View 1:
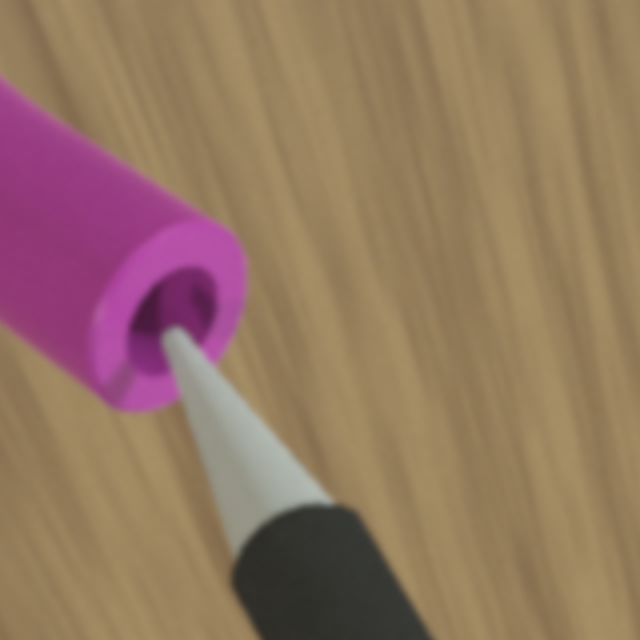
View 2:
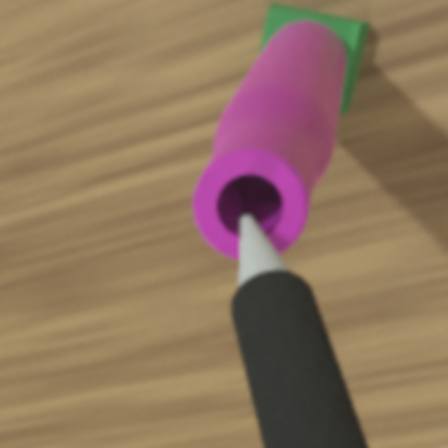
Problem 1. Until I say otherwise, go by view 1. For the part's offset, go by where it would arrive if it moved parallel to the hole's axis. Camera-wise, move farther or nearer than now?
Farther
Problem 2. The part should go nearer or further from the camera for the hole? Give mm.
Further, 1.0 mm.
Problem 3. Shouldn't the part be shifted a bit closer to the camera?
No
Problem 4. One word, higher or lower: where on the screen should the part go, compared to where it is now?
higher
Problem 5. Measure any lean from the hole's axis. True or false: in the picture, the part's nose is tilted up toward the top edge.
True
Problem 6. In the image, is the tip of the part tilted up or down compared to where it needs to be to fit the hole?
up
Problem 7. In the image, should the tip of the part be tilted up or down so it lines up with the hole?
down
